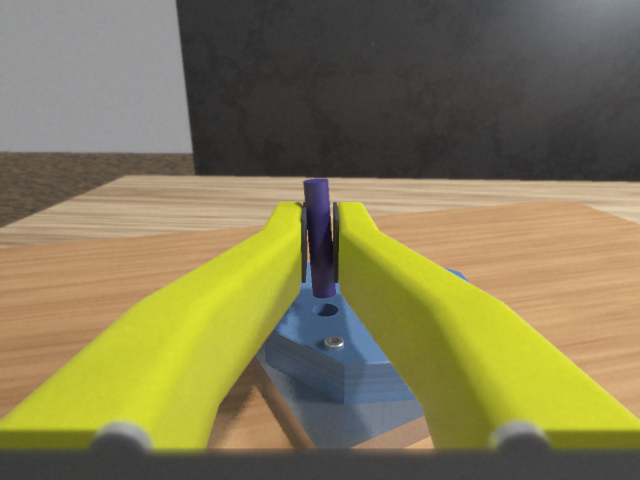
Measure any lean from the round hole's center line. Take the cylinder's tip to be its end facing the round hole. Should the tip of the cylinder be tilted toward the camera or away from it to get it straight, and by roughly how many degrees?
Away from the camera, 4°
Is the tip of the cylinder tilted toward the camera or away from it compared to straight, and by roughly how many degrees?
Toward the camera, 4°
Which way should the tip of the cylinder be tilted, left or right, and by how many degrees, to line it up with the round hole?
Left, 4 degrees
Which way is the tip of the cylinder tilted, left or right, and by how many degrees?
Right, 4 degrees
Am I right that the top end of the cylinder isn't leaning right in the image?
Yes
